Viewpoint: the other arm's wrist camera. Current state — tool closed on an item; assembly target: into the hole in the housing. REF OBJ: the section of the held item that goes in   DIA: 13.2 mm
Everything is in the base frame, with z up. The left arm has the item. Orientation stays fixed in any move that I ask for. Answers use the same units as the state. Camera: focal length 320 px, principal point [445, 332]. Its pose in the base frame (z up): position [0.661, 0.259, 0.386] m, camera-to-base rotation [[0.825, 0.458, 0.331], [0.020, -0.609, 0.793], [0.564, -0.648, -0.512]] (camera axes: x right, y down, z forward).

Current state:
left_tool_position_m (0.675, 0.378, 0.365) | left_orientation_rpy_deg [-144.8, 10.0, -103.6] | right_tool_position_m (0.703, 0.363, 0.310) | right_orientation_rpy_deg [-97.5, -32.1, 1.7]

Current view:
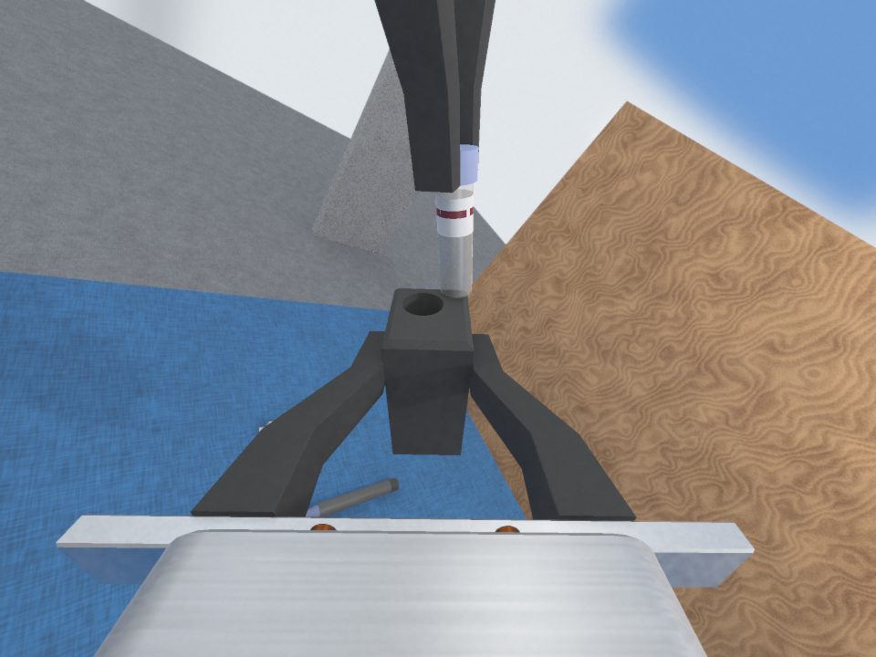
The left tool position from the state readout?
(0.675, 0.378, 0.365)

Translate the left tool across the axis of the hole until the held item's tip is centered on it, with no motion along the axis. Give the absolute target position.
(0.664, 0.368, 0.358)
